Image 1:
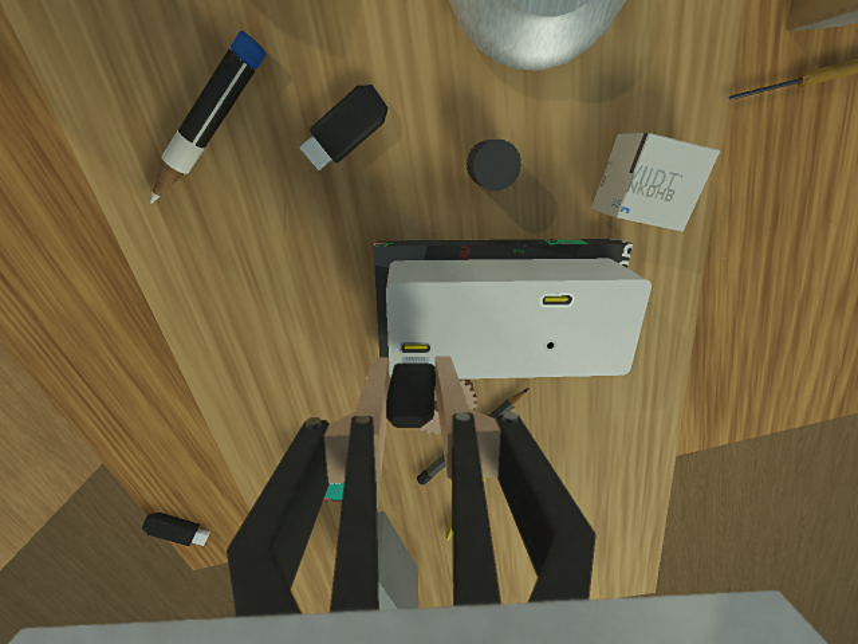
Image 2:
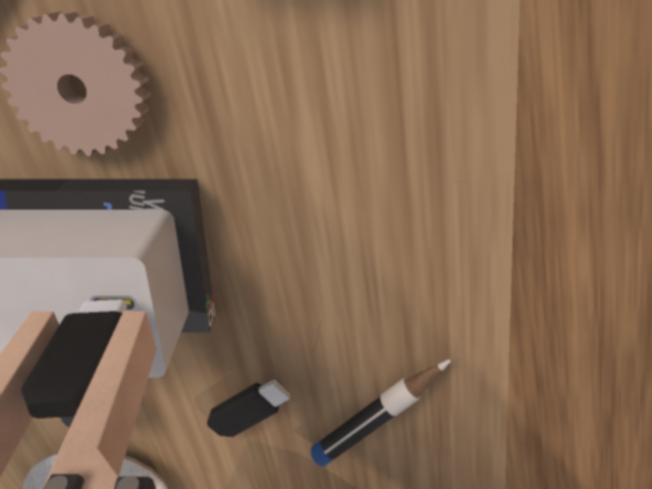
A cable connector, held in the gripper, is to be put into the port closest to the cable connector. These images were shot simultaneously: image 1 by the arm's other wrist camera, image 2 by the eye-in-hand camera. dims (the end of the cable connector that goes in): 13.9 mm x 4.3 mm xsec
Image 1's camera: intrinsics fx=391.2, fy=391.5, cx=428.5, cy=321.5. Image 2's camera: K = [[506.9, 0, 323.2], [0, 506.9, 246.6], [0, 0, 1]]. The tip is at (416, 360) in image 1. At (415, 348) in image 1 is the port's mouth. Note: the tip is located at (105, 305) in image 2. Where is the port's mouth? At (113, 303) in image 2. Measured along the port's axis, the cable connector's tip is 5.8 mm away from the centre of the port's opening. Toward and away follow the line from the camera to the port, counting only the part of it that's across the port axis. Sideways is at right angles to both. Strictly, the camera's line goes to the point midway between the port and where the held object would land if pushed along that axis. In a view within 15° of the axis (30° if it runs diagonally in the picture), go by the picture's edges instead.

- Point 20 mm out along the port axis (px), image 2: (90, 340)

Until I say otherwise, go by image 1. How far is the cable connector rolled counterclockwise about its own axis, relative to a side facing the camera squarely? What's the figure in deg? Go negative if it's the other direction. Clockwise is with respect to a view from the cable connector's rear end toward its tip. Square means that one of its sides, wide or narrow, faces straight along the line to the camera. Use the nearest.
7
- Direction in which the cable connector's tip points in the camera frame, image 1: [0.04, -0.42, 0.91]

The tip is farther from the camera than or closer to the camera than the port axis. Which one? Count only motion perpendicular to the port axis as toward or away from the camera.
Farther
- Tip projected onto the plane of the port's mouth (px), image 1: (415, 354)
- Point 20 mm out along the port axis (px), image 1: (416, 369)

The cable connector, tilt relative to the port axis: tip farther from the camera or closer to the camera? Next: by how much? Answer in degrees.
0°
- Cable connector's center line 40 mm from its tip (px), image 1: (409, 411)
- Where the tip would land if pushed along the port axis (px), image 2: (111, 295)
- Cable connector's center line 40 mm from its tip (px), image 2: (62, 391)

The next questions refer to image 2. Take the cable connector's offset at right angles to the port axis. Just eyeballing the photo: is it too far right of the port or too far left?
It's too far left.

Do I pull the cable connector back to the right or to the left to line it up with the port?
right
